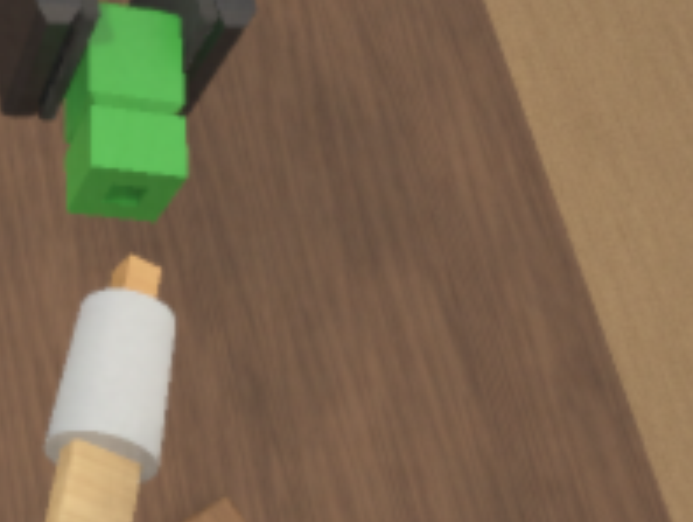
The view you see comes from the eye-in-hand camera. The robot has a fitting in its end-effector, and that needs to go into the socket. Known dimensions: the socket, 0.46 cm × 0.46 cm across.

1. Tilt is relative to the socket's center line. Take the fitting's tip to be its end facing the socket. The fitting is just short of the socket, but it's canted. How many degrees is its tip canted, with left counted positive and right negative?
-10°
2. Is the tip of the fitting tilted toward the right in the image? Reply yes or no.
yes
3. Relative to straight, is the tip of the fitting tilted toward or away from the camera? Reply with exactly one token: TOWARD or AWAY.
AWAY
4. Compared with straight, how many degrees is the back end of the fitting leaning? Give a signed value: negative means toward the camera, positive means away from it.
-13°
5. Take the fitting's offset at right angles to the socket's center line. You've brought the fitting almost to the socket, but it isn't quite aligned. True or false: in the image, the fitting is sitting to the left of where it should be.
False
